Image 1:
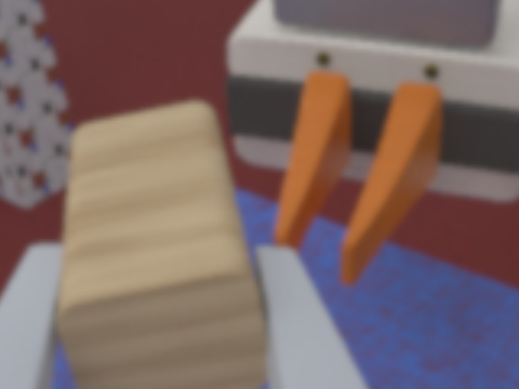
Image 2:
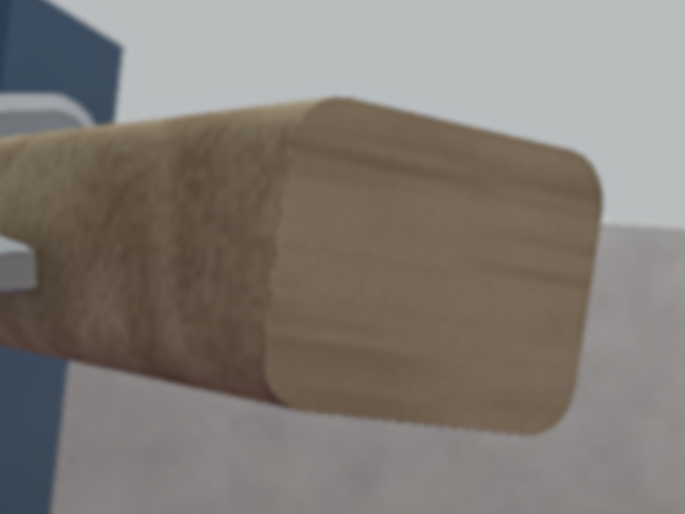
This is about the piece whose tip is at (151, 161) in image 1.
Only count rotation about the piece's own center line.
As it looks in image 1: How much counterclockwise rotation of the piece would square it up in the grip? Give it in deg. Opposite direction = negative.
-12
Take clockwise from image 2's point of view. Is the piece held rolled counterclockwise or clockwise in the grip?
clockwise
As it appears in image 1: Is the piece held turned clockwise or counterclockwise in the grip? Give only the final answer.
counterclockwise
